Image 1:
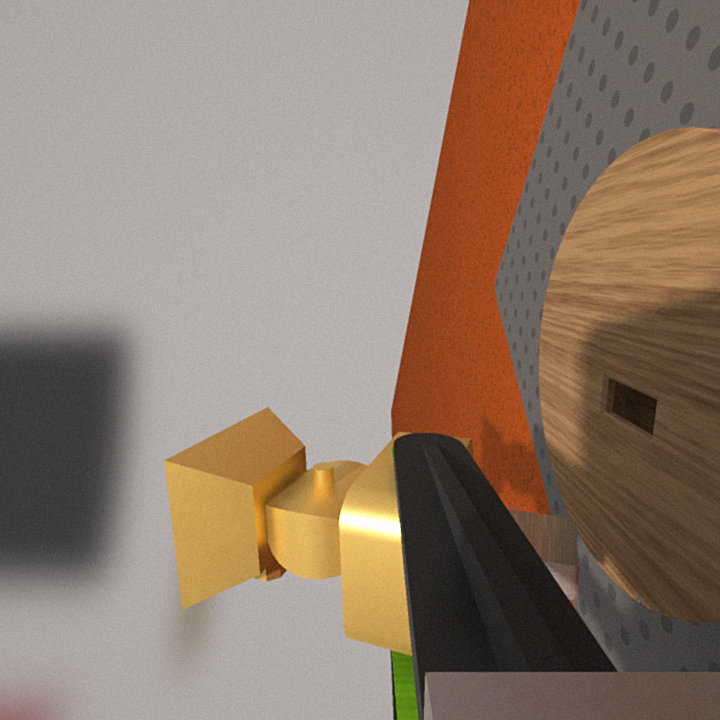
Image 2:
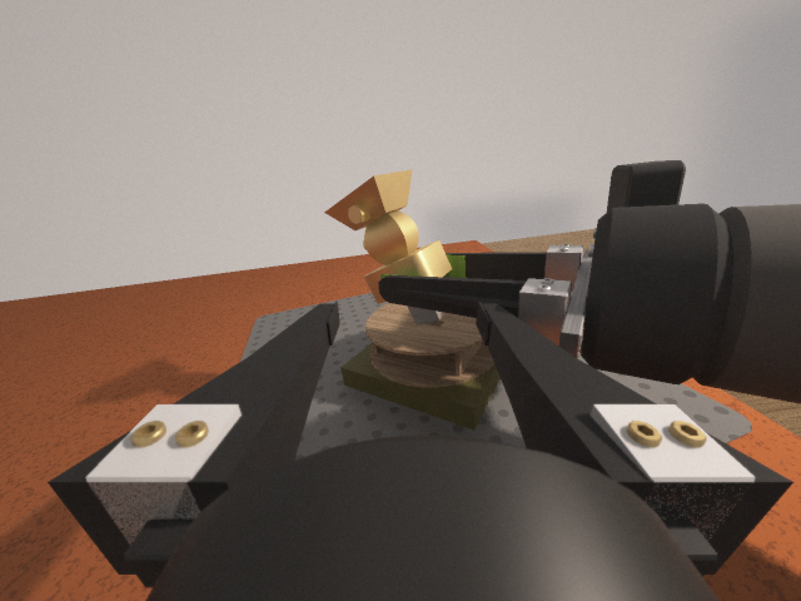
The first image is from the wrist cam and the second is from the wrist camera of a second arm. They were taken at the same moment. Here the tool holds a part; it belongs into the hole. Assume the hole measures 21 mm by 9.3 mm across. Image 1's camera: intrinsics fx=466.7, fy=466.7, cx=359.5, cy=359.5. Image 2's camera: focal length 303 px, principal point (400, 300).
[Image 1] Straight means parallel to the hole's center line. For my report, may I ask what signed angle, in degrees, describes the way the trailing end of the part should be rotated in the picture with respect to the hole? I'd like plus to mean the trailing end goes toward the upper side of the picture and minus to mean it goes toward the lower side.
-7.3°
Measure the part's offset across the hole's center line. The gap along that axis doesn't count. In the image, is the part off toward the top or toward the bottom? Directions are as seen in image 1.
Bottom
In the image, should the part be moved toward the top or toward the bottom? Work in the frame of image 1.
Top
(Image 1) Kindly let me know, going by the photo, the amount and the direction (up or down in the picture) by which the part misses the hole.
Down, 33.6 mm
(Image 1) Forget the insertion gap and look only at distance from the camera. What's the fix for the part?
Move it away from the camera.
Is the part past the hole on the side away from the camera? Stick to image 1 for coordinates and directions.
No
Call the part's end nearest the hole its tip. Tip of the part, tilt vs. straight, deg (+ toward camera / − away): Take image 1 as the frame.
20.5°
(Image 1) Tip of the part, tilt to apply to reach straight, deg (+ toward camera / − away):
-20.5°
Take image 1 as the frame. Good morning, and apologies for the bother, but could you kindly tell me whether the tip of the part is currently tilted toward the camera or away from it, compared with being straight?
Toward
